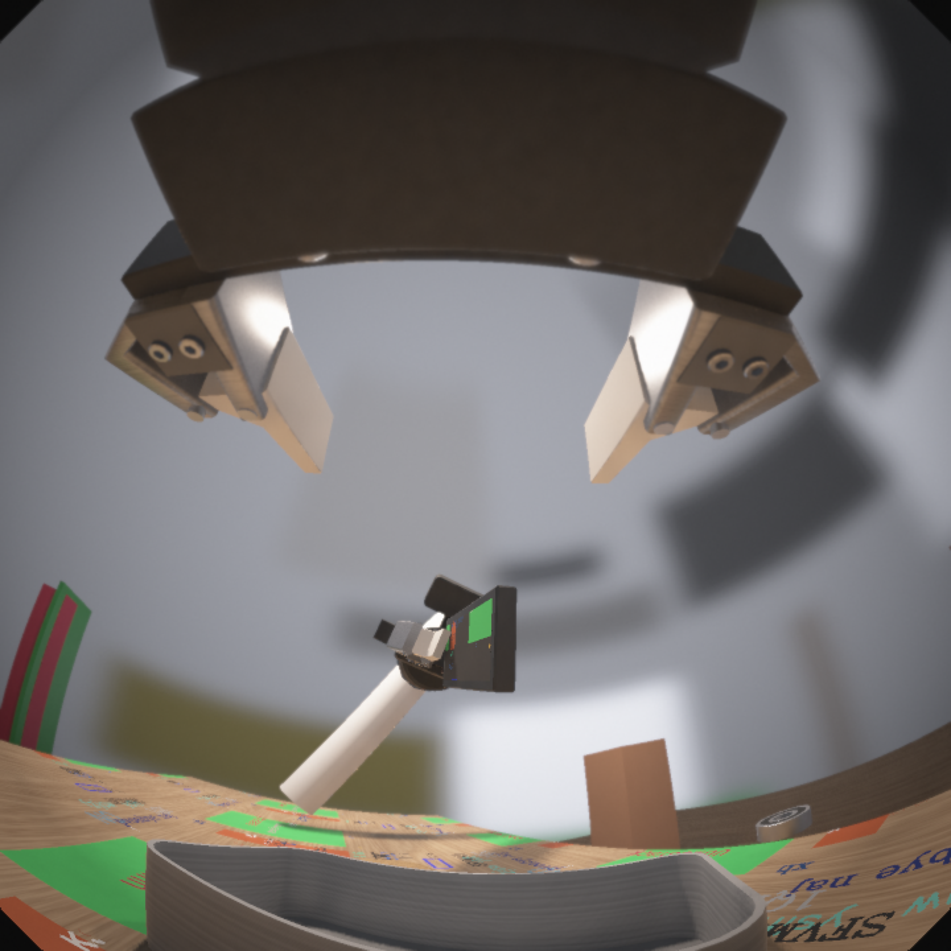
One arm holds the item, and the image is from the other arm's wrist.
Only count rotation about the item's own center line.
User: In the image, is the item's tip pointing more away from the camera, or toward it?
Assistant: toward
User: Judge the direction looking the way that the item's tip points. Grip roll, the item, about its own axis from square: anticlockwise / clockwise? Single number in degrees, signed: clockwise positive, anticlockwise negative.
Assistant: 19
